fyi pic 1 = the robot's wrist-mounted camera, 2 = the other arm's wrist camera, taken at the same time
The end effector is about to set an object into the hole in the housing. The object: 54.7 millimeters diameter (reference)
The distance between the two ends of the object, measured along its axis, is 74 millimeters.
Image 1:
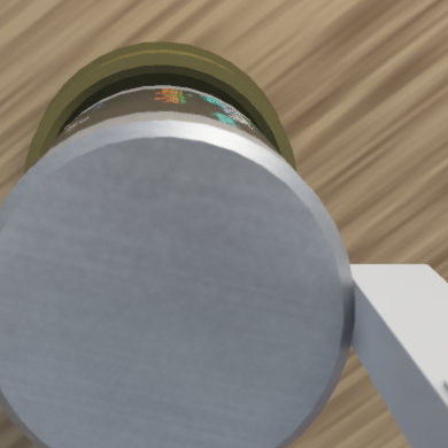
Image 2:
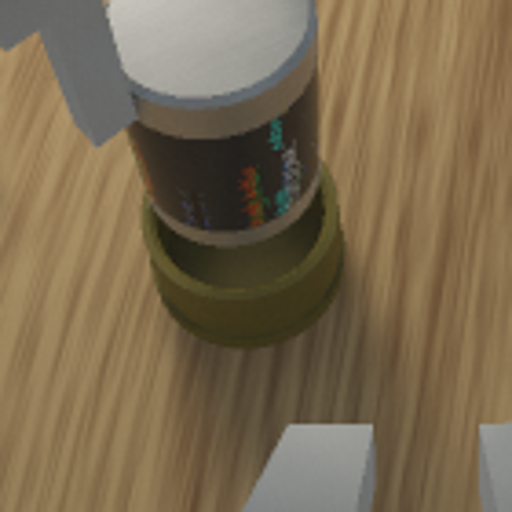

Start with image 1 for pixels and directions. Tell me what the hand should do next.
It's lined up and straight, so push it straight in.
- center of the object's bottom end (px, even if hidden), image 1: (161, 210)
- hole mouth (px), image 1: (160, 191)
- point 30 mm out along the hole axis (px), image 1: (160, 216)
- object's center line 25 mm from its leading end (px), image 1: (161, 236)
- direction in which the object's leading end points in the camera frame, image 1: [0.02, -0.16, 0.99]
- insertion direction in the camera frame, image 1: [0.02, -0.15, 0.99]
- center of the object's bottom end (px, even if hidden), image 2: (232, 170)
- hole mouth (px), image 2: (239, 208)
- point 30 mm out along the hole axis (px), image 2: (230, 160)
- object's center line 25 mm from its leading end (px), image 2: (224, 125)
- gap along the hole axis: 23.7 mm
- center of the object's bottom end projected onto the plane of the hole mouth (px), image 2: (239, 208)
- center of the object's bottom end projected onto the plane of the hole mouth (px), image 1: (160, 191)
